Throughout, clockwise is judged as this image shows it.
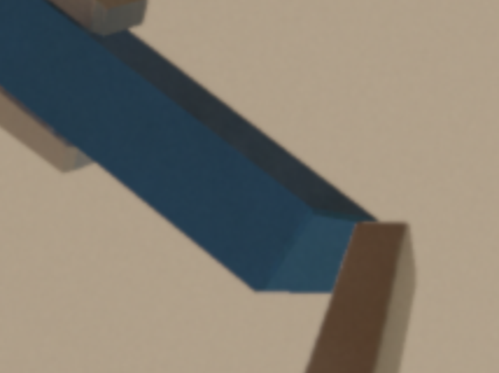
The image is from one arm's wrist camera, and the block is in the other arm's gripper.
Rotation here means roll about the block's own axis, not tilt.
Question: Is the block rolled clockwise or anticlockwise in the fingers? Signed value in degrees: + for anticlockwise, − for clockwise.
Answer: -28.2
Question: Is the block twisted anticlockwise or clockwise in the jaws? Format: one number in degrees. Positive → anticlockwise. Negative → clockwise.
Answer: -28.2
